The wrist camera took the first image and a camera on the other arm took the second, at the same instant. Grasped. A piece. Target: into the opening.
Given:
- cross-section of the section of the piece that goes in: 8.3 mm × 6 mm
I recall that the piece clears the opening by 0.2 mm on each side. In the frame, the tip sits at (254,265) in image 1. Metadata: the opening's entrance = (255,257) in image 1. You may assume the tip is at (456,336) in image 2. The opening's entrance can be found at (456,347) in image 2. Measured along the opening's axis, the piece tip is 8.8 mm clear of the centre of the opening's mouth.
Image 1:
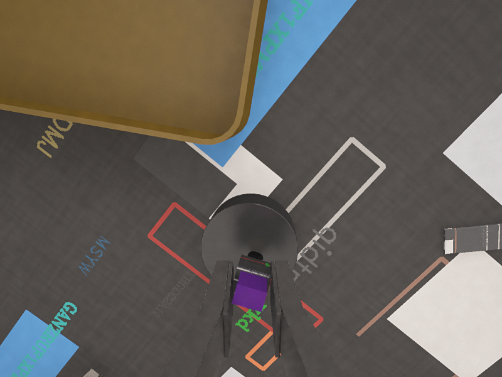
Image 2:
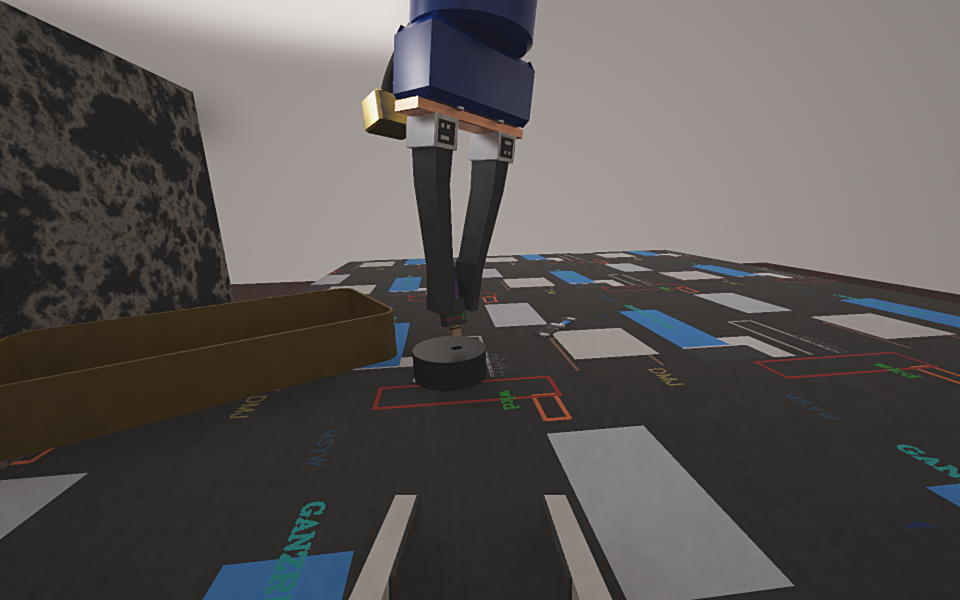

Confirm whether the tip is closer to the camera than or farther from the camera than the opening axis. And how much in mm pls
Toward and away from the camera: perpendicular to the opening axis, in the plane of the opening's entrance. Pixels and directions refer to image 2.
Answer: 0.0 mm

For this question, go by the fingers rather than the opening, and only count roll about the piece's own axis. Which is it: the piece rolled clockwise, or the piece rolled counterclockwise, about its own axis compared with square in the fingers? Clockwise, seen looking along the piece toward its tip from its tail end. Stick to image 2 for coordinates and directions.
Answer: Clockwise

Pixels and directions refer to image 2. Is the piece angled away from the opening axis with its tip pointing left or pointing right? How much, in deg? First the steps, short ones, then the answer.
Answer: Tip at (456,336)
10 mm back along its center line: (453,322)
If it were straight, that would be at (455,322)
The difference has a component of 1.7 px left
At about 1.42 px/mm, that's 1.7 / 1.42 = 1.2 mm
Its tail end leans asin(1.2 / 10) = 7° that way, so its tip points right
So: 7 degrees right

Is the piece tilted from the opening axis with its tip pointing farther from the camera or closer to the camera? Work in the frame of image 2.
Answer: Closer

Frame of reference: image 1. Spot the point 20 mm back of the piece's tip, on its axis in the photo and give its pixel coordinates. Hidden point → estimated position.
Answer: (252,277)

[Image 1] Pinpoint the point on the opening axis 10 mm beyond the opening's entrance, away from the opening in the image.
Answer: (254,266)

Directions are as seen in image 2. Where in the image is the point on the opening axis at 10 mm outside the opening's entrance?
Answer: (456,334)

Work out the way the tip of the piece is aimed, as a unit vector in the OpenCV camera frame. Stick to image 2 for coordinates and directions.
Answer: [0.15, 0.98, 0.10]

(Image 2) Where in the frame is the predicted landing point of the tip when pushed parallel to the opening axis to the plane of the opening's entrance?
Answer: (456,347)

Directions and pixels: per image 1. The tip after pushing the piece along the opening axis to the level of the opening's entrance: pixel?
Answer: (255,257)
